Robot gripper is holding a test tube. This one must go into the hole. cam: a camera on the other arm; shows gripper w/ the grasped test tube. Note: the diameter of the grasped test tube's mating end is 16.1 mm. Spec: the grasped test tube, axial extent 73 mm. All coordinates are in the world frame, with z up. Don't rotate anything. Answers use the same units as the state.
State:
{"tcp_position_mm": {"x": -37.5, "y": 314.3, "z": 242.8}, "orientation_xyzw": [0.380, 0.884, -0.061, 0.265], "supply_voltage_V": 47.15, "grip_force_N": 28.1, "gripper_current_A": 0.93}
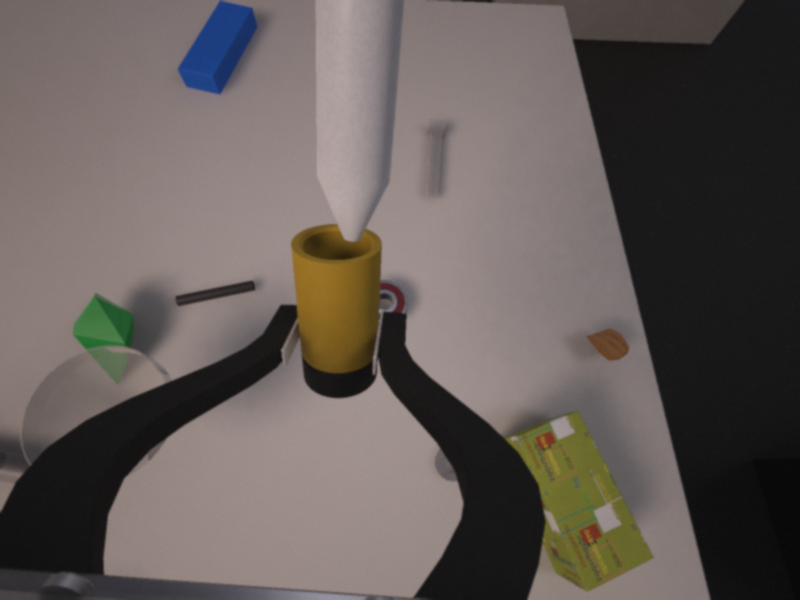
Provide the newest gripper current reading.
0.93 A
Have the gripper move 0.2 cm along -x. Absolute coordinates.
{"x": -39.5, "y": 314.3, "z": 242.8}
